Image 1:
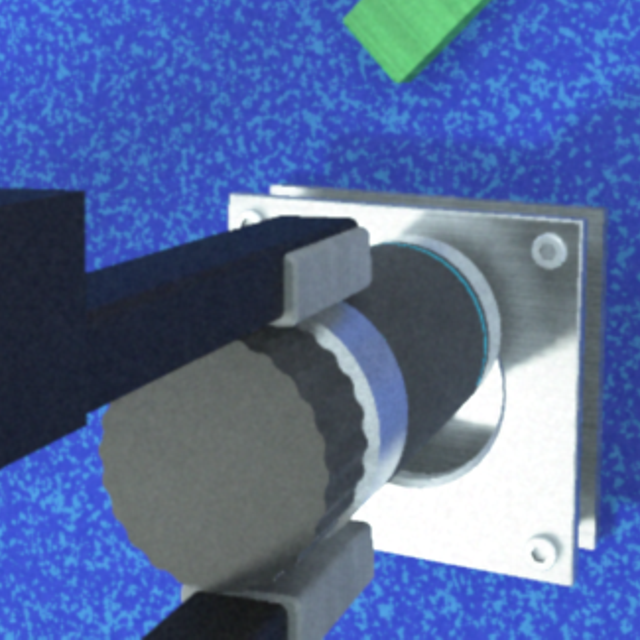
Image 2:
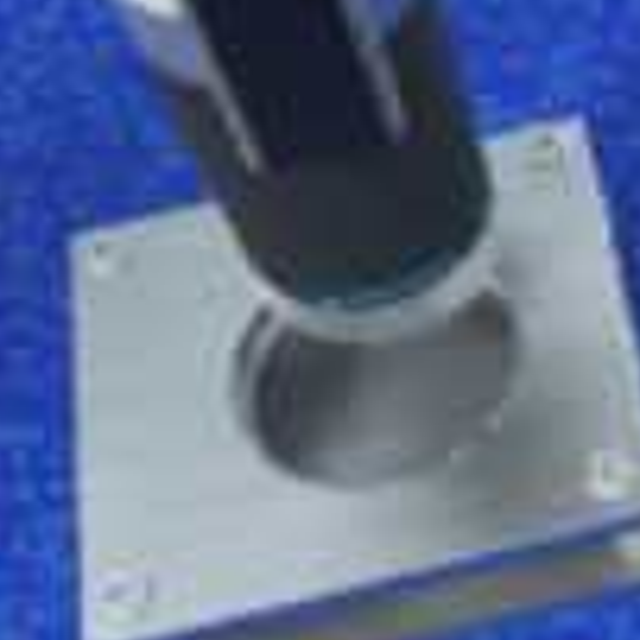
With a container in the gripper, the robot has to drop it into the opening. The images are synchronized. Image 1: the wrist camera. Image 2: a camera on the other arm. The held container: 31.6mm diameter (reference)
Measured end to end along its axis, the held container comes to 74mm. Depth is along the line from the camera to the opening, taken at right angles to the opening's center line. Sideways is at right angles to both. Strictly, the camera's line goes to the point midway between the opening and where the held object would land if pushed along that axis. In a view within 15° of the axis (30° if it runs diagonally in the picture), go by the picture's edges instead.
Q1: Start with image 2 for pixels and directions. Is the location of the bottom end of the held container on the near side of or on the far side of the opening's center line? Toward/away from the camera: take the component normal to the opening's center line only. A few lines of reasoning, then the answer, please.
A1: Image 2: leading end at (383, 249), opening at (378, 359)
Image 1: leading end at (417, 322), opening at (407, 384)
Let g be the gap along the axis, d the offset away from image 2's camera, and s the offset to the right in image 2
s ≈ 6.8 mm
In image 2 it looks 12.4 mm out along the axis: 0.6 g + 0.8 d - 0.02 s = 12.4
In image 1 it looks -7.3 mm out along the axis: 0.44 g - 0.35 d - 0.82 s = -7.3
Solving: g = 5.4 mm, d = 11.7 mm
So: far side
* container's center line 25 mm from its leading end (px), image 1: (365, 357)
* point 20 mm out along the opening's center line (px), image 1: (362, 415)
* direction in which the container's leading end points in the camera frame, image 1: [0.31, 0.00, 0.95]
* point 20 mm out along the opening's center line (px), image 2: (330, 269)
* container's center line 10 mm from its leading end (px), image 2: (364, 202)
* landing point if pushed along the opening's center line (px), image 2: (395, 273)
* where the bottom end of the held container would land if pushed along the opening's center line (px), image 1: (428, 316)
